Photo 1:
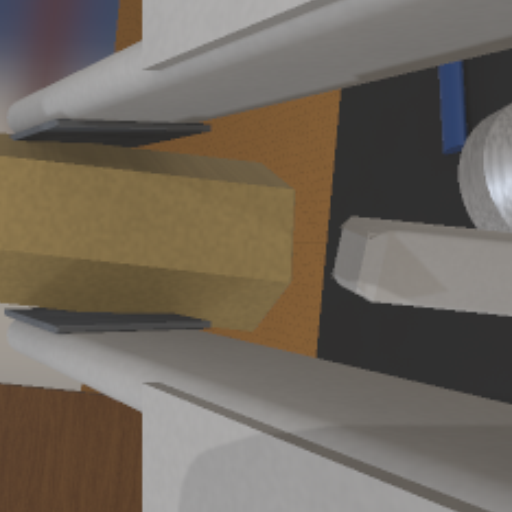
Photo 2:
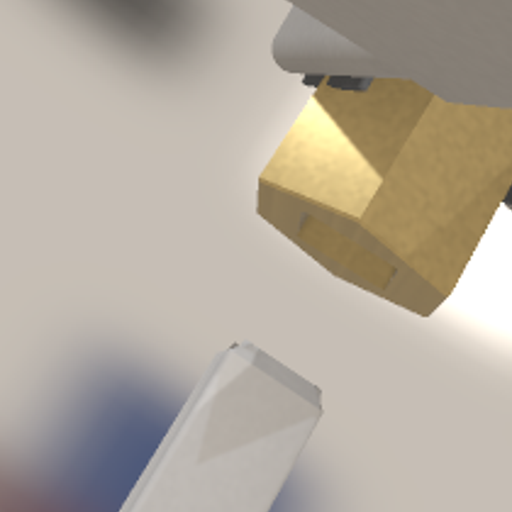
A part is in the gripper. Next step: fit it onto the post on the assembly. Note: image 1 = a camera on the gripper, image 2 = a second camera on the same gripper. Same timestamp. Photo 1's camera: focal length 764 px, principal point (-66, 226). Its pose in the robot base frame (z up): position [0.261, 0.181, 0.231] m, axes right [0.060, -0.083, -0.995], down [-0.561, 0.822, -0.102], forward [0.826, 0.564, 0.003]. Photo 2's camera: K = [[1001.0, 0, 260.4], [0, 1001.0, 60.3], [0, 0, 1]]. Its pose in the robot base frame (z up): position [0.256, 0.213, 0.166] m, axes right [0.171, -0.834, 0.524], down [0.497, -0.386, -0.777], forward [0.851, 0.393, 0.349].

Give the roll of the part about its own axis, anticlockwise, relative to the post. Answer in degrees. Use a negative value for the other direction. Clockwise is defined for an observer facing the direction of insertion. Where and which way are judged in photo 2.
-10
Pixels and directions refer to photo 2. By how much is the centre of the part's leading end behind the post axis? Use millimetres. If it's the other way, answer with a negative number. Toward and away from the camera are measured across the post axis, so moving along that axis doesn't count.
0.1
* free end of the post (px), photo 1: (349, 256)
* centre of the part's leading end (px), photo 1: (259, 246)
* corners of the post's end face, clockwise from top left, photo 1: (340, 221), (372, 233), (358, 293), (329, 277)
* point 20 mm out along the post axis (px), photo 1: (198, 240)
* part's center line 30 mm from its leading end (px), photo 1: (32, 220)
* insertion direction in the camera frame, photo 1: [0.99, 0.10, 0.00]
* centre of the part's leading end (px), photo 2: (344, 252)
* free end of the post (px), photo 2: (276, 365)
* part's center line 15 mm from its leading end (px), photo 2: (422, 123)
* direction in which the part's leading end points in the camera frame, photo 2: [-0.53, 0.77, -0.35]
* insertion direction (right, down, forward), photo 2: [-0.52, 0.78, -0.35]
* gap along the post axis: 11.9 mm
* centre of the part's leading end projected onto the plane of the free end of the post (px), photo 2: (277, 366)
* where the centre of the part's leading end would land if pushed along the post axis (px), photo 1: (349, 255)
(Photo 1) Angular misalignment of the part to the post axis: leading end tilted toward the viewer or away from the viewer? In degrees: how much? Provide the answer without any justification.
0°
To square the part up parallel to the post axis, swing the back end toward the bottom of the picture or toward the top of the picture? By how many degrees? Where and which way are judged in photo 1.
down, 1°
